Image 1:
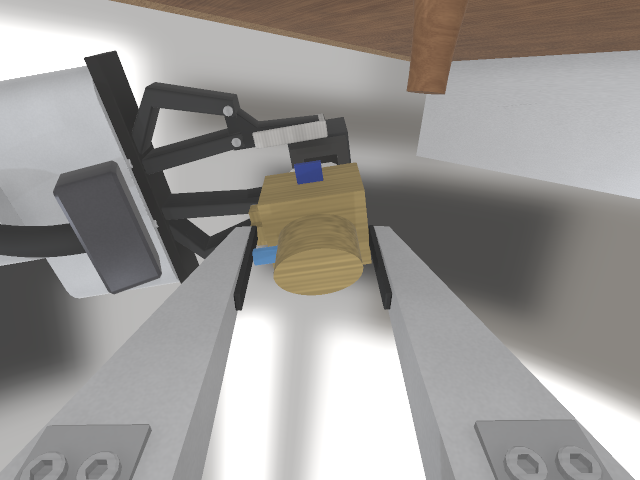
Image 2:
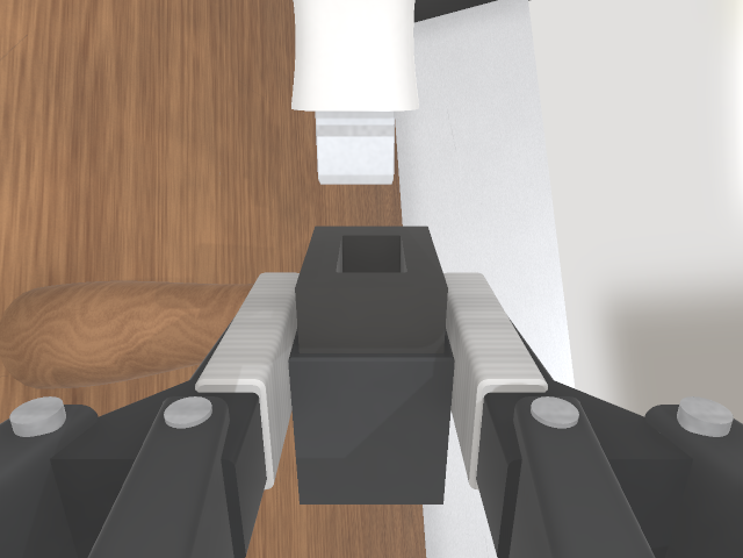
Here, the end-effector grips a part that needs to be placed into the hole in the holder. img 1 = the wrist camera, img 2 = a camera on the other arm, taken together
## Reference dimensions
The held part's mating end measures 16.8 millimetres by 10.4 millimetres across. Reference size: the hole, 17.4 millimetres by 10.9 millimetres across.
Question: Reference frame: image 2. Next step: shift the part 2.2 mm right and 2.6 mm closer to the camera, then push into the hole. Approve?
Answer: Not yet. That move goes the wrong way. Shift the part 2.2 mm right and 2.6 mm farther from the camera. Then push it straight in.
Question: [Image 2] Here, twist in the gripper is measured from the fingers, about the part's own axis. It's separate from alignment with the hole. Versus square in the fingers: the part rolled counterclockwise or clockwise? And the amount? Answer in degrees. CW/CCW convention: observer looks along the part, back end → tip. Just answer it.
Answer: counterclockwise, 9°
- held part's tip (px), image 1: (315, 174)
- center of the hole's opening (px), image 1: (321, 167)
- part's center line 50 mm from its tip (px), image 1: (317, 227)
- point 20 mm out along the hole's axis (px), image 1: (322, 183)
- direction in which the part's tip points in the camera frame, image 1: [-0.02, -0.53, 0.85]
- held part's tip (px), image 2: (357, 172)
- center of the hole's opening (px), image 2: (371, 252)
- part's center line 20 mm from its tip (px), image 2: (355, 25)
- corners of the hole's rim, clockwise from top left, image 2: (341, 235), (401, 235), (407, 272), (335, 272)
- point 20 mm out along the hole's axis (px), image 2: (371, 129)
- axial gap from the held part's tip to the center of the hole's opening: 14.1 mm
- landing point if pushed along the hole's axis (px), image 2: (358, 258)
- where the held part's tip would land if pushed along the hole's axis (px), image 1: (315, 163)
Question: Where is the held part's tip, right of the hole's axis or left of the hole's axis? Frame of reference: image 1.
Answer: left
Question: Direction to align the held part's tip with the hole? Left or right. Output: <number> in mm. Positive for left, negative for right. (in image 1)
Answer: -2.8
